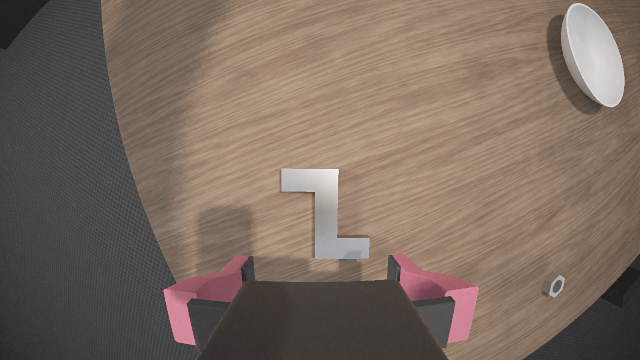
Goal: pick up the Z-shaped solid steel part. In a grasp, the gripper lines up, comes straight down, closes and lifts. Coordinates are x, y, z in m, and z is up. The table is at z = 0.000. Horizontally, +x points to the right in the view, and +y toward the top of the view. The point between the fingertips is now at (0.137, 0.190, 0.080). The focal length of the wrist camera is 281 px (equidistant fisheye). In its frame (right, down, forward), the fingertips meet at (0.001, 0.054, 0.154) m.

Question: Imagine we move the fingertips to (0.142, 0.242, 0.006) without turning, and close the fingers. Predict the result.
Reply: It's held firmly, and lifts cleanly.
